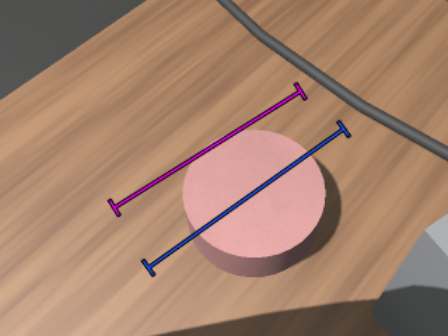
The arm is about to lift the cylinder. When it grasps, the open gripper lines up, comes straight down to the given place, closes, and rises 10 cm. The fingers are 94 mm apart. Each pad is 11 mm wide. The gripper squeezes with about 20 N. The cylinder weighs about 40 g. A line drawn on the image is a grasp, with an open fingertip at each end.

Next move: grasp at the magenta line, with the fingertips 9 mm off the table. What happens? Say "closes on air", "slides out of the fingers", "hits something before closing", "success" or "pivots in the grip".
slides out of the fingers
